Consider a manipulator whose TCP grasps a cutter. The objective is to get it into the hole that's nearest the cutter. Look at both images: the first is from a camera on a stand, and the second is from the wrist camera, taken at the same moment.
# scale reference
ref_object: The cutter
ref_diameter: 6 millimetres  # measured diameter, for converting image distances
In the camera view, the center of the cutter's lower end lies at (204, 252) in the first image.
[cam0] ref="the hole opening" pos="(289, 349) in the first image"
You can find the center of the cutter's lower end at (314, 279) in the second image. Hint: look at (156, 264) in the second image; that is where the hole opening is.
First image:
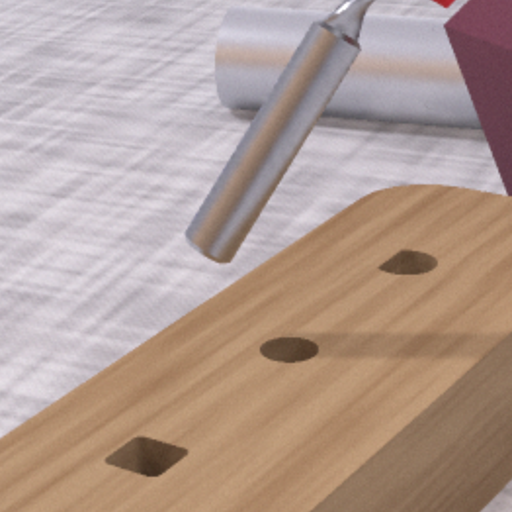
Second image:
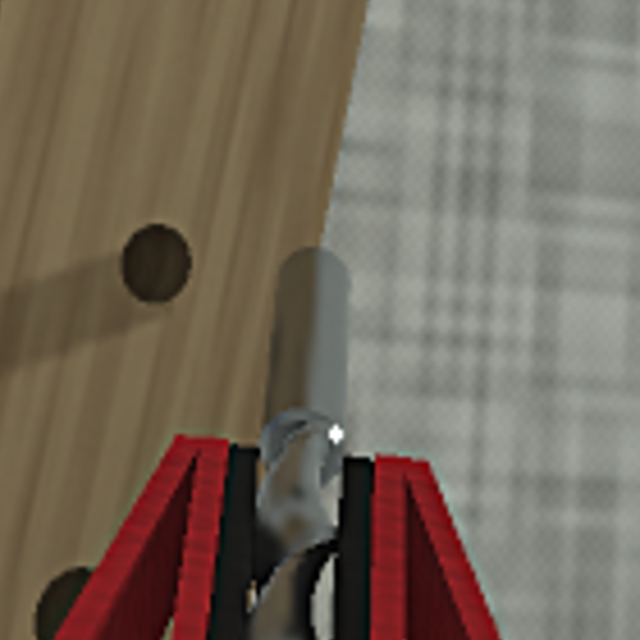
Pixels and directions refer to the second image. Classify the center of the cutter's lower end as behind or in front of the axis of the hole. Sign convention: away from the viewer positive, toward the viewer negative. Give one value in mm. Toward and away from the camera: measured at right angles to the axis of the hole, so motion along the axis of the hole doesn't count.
+10
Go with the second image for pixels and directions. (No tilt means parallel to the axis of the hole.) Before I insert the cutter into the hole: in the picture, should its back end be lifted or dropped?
Lifted
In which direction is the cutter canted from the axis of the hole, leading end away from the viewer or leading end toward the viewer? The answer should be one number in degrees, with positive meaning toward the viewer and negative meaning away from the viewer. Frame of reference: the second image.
-25.7
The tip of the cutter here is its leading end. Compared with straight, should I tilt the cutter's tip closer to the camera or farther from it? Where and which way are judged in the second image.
Closer to the camera.
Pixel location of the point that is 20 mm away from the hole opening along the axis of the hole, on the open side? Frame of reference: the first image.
(285, 174)
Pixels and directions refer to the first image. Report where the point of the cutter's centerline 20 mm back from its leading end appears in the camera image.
(300, 95)
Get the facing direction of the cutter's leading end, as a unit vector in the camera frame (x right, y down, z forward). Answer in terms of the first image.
[-0.51, 0.85, 0.10]
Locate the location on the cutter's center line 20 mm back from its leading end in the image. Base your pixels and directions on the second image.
(305, 397)
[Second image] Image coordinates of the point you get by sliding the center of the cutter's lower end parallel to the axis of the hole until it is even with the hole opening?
(260, 270)
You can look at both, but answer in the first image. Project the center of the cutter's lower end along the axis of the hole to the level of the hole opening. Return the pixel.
(207, 335)
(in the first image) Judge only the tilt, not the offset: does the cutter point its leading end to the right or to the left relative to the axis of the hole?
left
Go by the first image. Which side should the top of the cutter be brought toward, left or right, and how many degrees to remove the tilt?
Left, 32.7°
